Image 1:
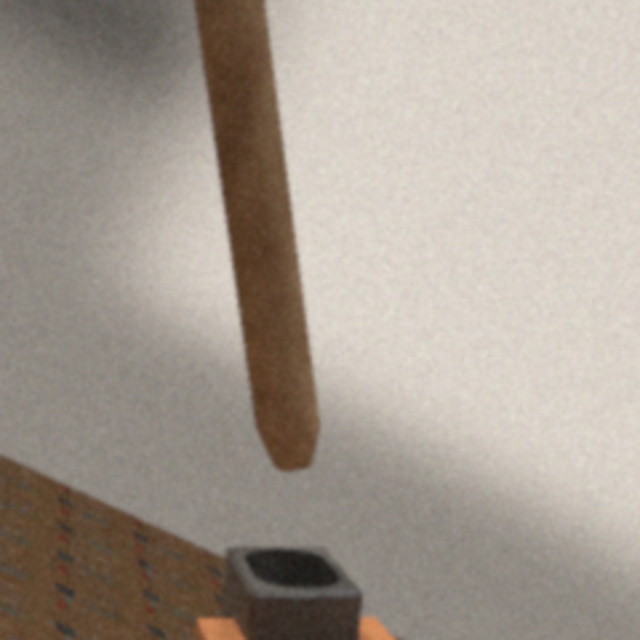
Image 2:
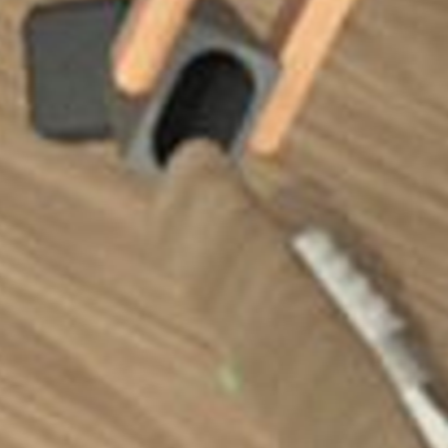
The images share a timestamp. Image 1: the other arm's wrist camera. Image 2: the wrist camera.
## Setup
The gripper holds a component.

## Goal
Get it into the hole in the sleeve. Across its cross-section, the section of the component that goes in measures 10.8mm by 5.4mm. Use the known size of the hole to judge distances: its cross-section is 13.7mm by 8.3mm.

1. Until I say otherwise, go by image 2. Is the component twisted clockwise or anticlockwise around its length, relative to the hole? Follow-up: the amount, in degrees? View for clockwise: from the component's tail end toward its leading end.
0°
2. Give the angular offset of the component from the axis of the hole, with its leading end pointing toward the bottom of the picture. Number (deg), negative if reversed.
-8
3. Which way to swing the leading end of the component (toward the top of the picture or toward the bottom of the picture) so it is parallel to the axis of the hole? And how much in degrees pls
8° down
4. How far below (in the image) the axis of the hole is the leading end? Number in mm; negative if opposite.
4.8
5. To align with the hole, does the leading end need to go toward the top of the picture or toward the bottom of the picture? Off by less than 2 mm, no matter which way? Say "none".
up
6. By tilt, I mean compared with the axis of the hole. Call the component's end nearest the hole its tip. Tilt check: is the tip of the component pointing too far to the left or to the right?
left
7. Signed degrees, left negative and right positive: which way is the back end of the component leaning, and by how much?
+8°
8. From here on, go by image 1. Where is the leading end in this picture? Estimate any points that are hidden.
(292, 465)
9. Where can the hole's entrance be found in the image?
(290, 567)
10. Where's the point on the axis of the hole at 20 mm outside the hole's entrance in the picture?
(304, 365)
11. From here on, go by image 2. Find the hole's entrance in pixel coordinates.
(202, 115)
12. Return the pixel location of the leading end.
(177, 180)
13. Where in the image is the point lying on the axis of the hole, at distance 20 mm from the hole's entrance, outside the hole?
(219, 149)
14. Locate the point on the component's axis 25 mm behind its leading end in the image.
(238, 271)
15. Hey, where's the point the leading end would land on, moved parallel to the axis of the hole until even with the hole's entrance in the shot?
(171, 163)
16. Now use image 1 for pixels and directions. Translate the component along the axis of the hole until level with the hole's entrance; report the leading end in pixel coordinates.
(286, 551)
